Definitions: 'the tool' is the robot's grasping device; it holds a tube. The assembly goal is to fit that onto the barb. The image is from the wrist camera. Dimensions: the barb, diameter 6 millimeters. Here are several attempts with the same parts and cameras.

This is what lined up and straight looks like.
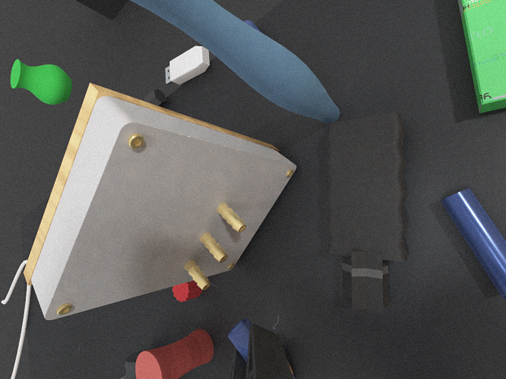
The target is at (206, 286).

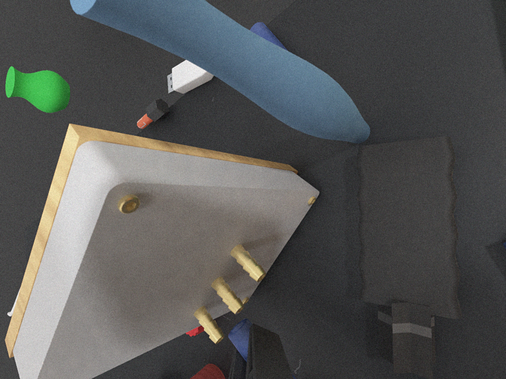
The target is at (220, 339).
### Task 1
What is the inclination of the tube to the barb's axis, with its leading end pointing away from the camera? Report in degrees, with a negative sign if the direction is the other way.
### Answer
0

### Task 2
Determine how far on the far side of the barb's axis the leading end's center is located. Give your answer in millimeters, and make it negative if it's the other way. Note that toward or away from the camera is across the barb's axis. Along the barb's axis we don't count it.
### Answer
4.7
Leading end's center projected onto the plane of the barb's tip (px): (237, 327)
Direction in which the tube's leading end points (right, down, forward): [-0.65, -0.57, 0.51]

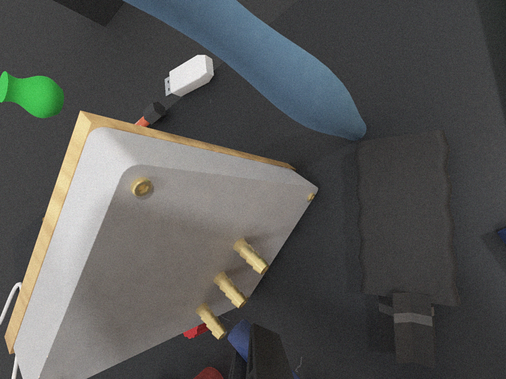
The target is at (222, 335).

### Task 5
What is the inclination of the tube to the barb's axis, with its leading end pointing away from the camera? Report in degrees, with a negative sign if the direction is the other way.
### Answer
2

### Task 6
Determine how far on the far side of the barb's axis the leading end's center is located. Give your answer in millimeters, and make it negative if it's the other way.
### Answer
7.1
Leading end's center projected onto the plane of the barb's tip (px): (236, 328)
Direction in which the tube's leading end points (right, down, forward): [-0.69, -0.51, 0.52]

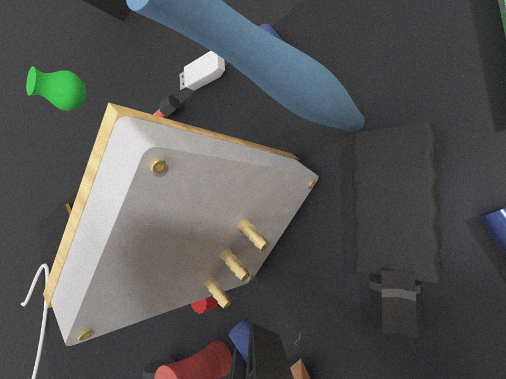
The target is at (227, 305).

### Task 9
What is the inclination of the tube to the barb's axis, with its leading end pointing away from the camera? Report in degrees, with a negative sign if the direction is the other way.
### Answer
-2

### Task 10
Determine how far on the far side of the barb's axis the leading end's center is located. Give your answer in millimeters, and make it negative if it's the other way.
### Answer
-1.4
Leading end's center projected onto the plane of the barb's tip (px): (224, 306)
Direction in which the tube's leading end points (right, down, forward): [-0.61, -0.60, 0.51]

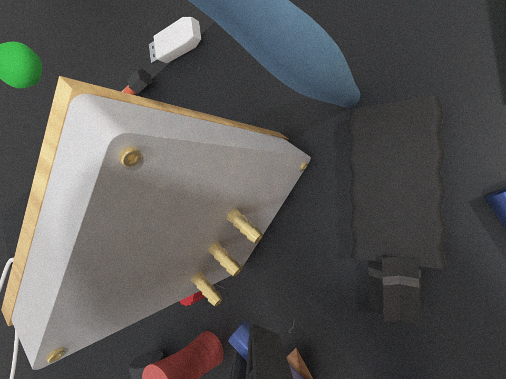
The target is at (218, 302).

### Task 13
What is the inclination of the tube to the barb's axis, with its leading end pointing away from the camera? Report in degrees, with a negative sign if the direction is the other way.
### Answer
-5

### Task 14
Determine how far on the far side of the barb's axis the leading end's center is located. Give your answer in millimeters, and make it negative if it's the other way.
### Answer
8.8
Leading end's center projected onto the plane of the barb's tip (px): (218, 309)
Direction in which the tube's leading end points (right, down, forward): [-0.74, -0.59, 0.33]

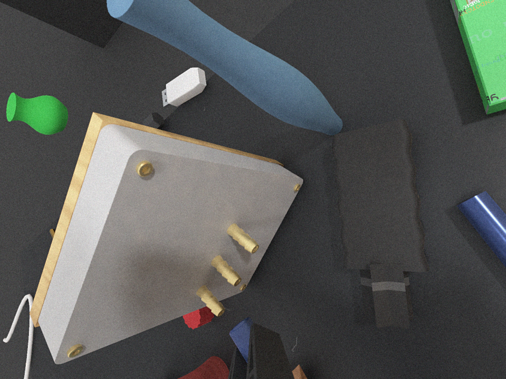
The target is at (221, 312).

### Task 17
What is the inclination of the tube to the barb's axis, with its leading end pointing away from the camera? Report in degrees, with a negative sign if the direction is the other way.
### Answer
-7

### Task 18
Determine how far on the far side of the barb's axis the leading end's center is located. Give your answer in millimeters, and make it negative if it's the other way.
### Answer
-2.0
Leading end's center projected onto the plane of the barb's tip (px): (223, 308)
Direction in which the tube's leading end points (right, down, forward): [-0.59, -0.65, 0.47]

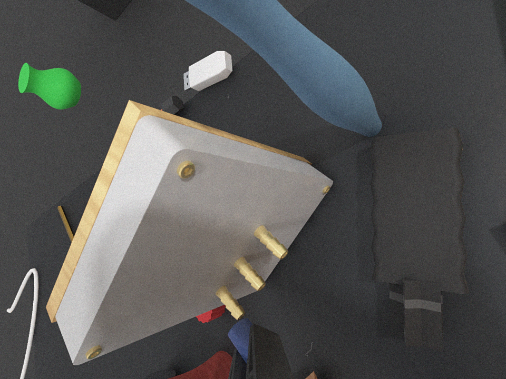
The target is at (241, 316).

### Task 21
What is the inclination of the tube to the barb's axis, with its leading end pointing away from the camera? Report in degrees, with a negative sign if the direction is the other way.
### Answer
6

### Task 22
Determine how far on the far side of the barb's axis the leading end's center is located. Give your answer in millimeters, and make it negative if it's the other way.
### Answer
3.4
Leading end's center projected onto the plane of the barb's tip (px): (235, 324)
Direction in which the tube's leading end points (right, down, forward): [-0.61, -0.52, 0.60]

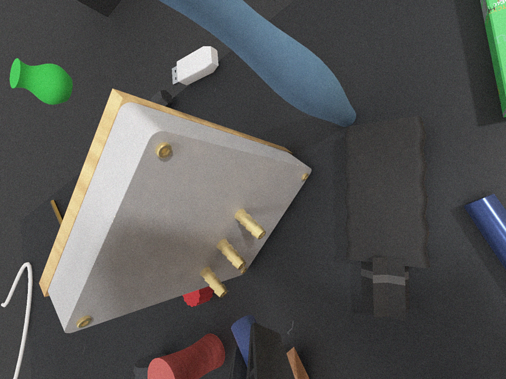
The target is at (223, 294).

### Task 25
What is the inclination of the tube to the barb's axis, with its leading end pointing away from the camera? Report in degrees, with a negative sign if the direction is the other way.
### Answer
6

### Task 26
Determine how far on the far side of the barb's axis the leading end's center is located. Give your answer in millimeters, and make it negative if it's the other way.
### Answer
-0.3
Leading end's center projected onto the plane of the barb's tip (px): (221, 296)
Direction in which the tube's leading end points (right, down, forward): [-0.44, -0.64, 0.63]
